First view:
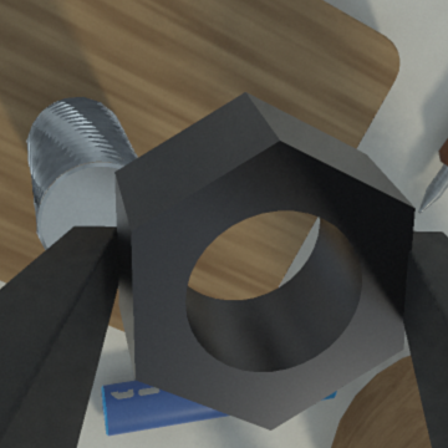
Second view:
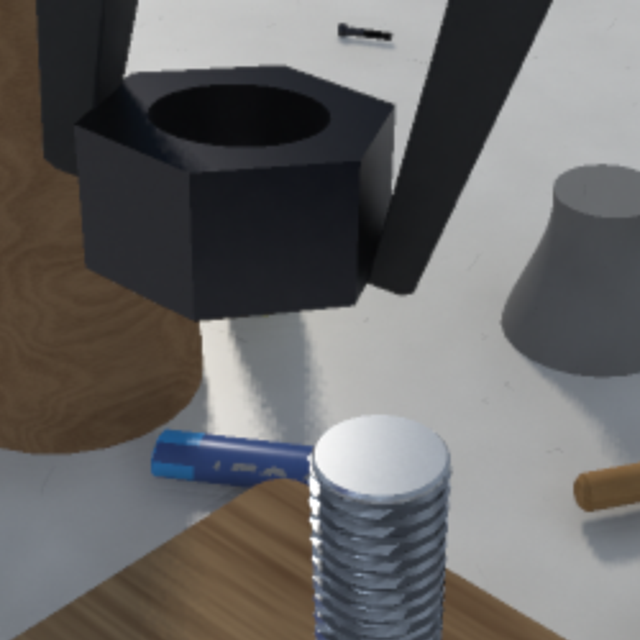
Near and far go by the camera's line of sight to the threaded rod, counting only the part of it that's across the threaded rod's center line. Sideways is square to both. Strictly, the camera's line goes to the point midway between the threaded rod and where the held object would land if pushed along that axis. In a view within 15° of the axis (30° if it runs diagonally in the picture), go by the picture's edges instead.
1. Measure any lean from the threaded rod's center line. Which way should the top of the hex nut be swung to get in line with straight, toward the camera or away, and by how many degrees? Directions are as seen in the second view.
Toward the camera, 6°
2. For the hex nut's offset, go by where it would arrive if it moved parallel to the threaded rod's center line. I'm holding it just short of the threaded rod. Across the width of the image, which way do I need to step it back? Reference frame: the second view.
To the right.
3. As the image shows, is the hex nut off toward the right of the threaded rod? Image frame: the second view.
No
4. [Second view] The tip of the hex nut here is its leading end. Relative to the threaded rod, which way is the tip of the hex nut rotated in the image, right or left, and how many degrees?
Left, 2 degrees
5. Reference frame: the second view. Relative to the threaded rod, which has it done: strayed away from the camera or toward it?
toward
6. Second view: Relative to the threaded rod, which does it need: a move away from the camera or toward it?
away
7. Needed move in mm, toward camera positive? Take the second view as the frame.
-5.7 mm
